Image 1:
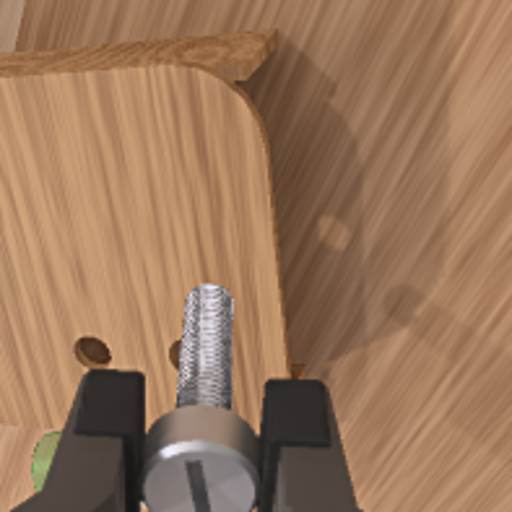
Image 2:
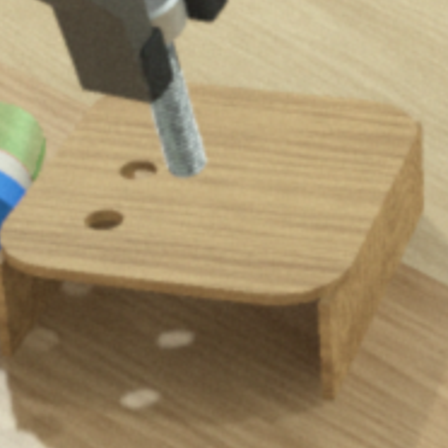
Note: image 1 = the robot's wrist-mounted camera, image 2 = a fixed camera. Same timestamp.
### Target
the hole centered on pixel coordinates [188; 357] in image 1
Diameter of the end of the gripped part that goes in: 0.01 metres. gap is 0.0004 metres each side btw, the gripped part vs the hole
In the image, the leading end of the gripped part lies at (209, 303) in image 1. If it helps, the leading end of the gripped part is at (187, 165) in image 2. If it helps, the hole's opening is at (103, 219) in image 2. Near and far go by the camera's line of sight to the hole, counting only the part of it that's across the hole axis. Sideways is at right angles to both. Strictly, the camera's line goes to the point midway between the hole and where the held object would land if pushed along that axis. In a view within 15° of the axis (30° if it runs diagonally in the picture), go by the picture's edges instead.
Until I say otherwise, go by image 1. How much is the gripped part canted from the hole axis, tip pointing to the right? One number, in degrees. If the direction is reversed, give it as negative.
-14.0
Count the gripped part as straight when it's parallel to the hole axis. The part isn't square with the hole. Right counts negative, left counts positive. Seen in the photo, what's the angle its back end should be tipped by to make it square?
14.0°
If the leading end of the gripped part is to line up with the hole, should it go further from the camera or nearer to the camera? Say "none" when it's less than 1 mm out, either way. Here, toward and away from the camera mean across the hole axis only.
Further
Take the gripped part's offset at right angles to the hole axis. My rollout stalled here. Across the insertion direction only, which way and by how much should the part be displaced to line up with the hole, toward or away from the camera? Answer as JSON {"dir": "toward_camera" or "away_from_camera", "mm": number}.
{"dir": "away_from_camera", "mm": 38}
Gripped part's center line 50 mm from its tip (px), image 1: (200, 466)
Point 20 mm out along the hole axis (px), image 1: (162, 401)
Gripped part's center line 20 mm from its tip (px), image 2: (170, 106)
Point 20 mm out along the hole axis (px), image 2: (97, 154)
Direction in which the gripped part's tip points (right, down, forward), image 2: [0.19, 0.75, 0.63]
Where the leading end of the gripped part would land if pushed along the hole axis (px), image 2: (195, 272)
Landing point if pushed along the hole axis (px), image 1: (248, 237)
